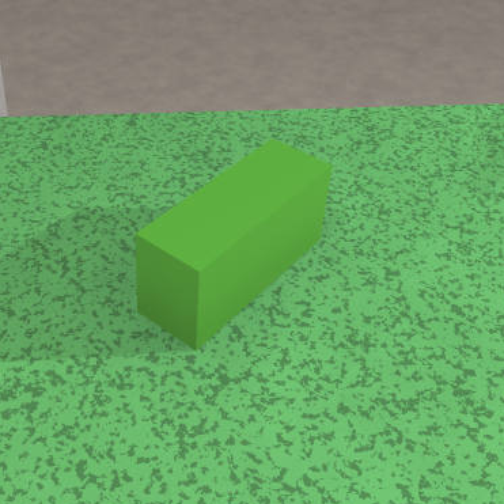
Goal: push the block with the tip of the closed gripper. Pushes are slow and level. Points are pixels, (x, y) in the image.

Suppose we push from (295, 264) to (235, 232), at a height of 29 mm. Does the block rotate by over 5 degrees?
No
